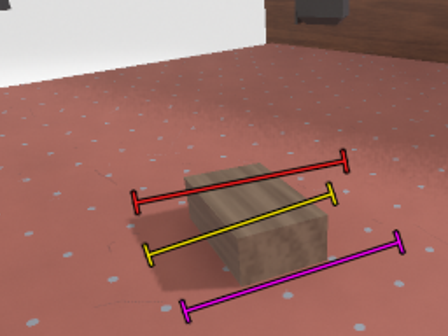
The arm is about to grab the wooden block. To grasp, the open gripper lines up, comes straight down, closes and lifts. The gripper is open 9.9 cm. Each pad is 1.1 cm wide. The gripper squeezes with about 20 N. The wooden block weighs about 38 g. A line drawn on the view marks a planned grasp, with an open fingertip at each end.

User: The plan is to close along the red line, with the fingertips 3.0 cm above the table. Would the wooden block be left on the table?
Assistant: Yes.
